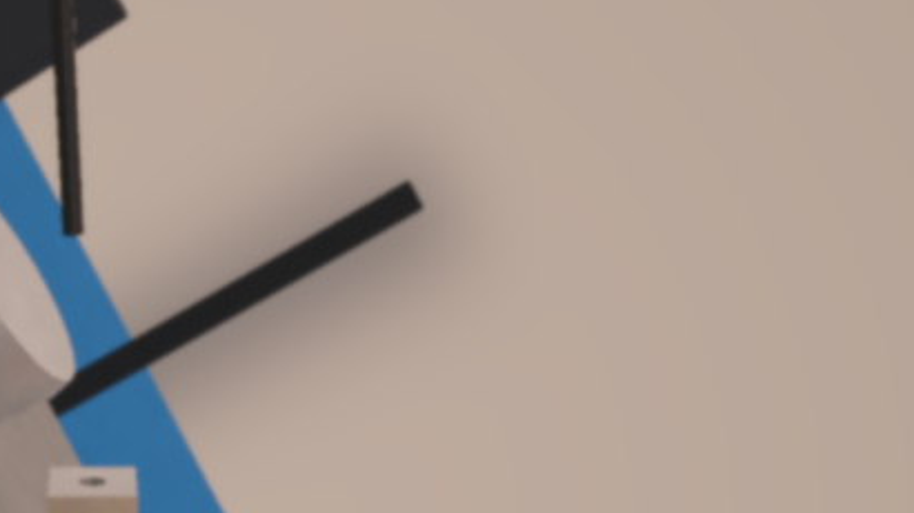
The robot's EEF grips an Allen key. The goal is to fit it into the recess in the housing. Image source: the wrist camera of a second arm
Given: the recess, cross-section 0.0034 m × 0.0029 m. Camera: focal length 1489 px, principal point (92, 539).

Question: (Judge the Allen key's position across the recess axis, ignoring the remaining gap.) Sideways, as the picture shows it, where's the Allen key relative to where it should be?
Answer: Too far left
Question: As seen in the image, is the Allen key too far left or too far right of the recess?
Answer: Too far left
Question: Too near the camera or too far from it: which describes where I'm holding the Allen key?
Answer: Too far from it.
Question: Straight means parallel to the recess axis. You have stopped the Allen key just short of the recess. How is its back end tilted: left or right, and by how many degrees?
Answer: Left, 2.7°
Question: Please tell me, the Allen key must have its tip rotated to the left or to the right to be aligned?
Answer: To the left.
